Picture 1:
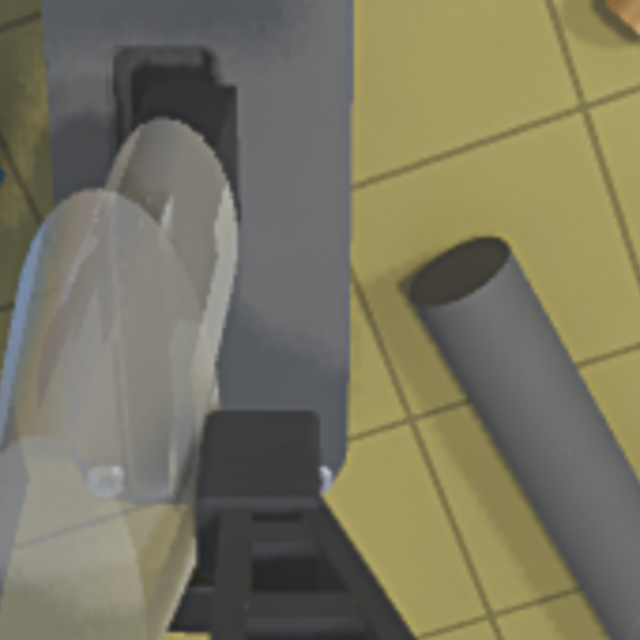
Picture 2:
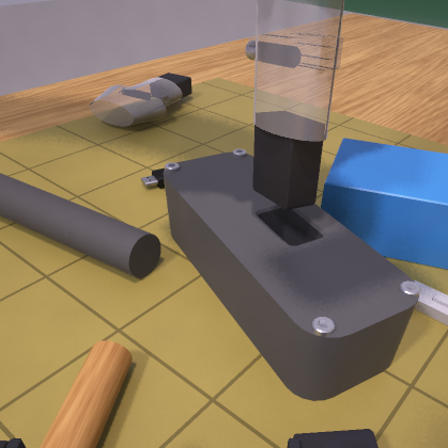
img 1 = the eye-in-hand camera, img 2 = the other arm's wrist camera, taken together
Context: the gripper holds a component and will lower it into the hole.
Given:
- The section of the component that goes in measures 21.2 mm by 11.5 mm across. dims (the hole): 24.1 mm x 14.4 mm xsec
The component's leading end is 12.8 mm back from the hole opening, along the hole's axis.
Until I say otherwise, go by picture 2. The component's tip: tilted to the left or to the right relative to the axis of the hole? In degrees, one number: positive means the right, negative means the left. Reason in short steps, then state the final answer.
Tip at [282, 197]
30 mm back along its center line: [290, 96]
If it were straight, that would be at [291, 100]
The difference has a component of 1.2 px to the left
At about 3.48 px/mm, that's 1.2 / 3.48 = 0.3 mm
Its tail end leans asin(0.3 / 30) = 1° that way, so its tip points to the right
Answer: 1
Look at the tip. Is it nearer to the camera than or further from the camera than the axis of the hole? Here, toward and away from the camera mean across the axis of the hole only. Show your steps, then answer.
Picture 2: tip at [282, 197], hole at [289, 223]
Picture 1: tip at [197, 150], hole at [164, 131]
Let g be the gap along the axis, d the offset away from picture 2's camera, and s the offset to the right in picture 2
s ≈ -3.3 mm
In picture 2 it looks 8.2 mm out along the axis: 0.85 g + 0.52 d + 0.01 s = 8.2
In picture 1 it looks 1.4 mm out along the axis: 0.37 g + 0.87 d - 0.33 s = 1.4
Solving: g = 12.8 mm, d = -5.1 mm
Answer: Nearer
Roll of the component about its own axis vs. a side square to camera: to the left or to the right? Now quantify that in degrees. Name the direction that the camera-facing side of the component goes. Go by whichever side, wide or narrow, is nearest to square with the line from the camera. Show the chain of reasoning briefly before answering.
Across its tip, its midline runs from [269, 199] to [296, 194]
Square to the camera, that would run from [266, 195] to [299, 198]
So it's rolled about 35° to the right
Answer: Right, 35°
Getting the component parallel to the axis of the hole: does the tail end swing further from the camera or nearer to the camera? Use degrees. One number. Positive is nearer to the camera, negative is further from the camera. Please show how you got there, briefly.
If it were straight, the component would be seen about 62° from end-on
It's seen about 70° from end-on
Its tail end leans 70 - 62 = 8° further from the camera, so its tip points nearer to the camera
Answer: 8
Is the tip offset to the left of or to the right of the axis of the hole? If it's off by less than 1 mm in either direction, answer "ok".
Left
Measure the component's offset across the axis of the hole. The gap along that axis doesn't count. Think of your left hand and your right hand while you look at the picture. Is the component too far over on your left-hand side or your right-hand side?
It's too far over on the left-hand side.
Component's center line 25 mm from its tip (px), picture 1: [166, 251]
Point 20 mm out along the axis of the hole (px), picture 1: [150, 185]
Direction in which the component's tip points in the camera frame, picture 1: [0.08, -0.46, 0.88]
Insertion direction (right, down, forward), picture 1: [0.00, -0.34, 0.94]
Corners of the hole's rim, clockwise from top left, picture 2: [256, 212], [288, 203], [325, 234], [291, 245]
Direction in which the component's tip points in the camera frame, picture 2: [-0.04, 0.81, 0.59]
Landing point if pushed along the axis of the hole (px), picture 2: [280, 229]
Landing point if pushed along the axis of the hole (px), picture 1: [203, 117]
